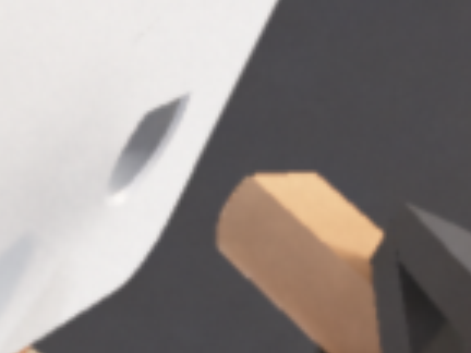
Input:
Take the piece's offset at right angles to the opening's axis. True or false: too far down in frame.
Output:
False

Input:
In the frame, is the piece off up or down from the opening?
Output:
up

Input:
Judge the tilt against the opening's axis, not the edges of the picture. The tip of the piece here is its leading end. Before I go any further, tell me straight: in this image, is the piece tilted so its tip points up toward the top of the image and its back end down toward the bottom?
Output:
Yes

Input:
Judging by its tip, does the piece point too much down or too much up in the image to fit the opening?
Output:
up

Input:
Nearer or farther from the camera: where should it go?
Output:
nearer

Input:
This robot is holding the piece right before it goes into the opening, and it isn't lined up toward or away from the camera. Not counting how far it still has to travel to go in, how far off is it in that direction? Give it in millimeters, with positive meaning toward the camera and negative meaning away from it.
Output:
-1.6 mm

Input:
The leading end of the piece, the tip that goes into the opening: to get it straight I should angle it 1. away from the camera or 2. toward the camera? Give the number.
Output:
2
